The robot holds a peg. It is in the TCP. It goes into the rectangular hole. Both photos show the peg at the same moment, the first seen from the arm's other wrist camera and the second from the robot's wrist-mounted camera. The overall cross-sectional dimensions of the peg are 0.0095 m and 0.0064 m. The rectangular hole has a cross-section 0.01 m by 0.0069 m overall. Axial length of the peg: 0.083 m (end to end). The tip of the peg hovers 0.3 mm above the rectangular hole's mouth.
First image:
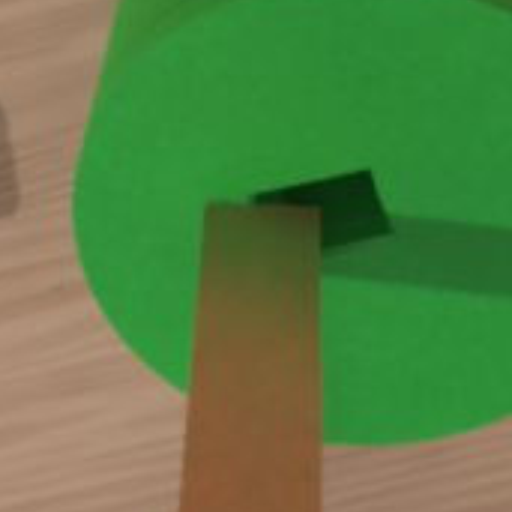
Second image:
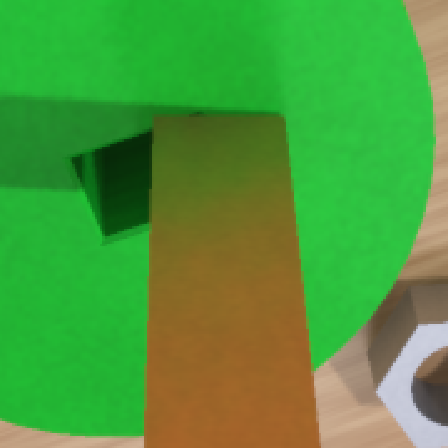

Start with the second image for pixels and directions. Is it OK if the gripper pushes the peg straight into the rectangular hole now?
No. Turn the peg 18.7° counterclockwise, as seen from its back end. Move the peg 5.2 mm left and 1.6 mm away from the camera. Then slide it straight in.
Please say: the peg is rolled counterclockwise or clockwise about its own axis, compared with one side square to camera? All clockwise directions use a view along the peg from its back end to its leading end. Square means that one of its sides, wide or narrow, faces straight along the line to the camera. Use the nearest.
Clockwise
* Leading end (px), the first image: (261,236)
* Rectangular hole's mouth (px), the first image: (322,217)
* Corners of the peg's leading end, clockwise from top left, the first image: (204,203), (319,206), (317,268), (204,265)
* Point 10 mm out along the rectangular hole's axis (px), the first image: (319,295)
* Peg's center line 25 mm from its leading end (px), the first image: (253,448)
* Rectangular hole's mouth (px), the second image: (150,180)
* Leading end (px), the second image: (218,156)
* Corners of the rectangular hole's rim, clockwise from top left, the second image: (70,160), (199,117), (229,199), (103,240)
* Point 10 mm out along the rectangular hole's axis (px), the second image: (153,245)
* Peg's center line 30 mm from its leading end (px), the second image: (227,382)
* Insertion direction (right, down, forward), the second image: [-0.05, -0.60, 0.80]
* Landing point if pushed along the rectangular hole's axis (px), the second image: (218,154)
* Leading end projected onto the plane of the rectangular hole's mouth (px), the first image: (261,233)
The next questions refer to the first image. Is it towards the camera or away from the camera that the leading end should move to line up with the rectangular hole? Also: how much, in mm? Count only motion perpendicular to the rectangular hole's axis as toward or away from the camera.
Towards, 2.1 mm
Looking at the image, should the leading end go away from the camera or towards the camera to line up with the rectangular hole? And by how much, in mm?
Towards, 2.1 mm
